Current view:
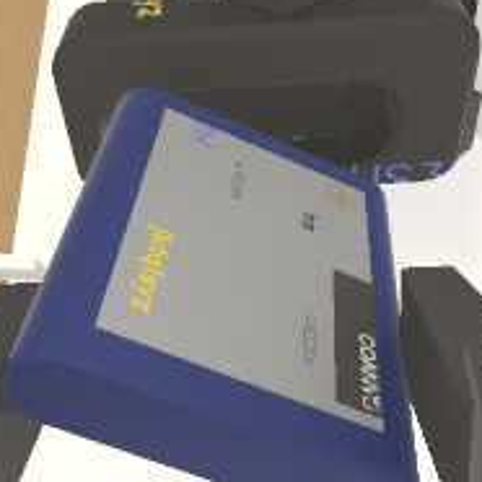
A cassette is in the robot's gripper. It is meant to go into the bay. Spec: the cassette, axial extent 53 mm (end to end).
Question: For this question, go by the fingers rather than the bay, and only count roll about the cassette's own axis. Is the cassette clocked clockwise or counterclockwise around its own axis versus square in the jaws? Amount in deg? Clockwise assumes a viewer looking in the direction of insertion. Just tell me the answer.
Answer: Clockwise, 28.0°

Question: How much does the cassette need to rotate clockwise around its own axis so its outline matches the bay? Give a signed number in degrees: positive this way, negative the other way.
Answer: -28.0

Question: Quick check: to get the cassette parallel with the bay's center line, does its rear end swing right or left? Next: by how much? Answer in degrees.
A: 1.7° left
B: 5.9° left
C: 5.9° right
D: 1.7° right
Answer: C

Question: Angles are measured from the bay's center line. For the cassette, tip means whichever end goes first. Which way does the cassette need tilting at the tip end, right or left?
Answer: Left

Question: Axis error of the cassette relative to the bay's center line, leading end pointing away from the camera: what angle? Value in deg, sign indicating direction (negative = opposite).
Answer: 0.0

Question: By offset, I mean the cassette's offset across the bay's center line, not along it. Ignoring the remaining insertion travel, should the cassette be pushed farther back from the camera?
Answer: Yes.

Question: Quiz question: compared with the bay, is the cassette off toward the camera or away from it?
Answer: Toward it

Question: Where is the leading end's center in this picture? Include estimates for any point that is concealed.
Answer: (251, 163)

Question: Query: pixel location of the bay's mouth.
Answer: (249, 134)

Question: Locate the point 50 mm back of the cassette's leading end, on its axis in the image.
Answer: (217, 423)

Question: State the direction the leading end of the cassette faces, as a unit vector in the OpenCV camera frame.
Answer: [0.13, -0.62, 0.78]

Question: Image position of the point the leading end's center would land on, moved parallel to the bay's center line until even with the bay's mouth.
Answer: (249, 122)

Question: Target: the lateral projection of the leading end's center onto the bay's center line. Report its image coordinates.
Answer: (251, 175)
